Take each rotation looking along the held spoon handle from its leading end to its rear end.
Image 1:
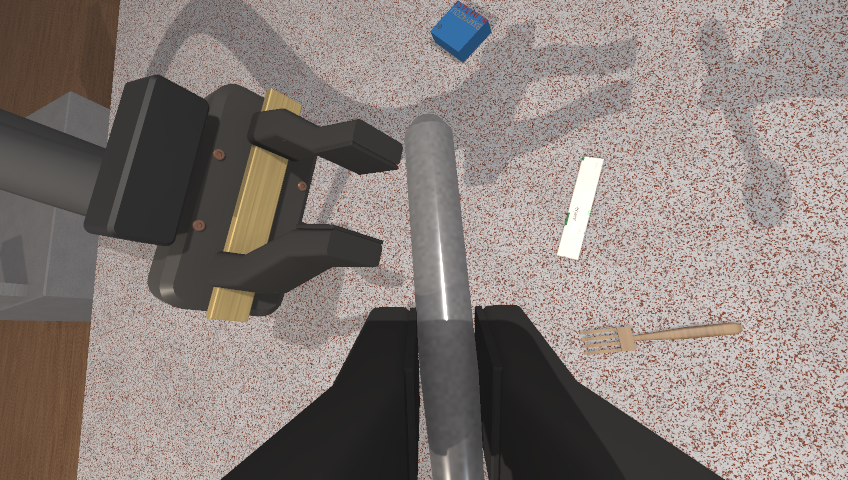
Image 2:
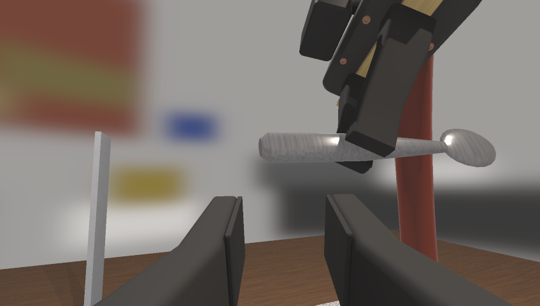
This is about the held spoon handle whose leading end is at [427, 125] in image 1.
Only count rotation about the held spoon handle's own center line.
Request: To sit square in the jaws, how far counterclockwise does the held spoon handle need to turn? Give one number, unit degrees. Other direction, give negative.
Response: -2
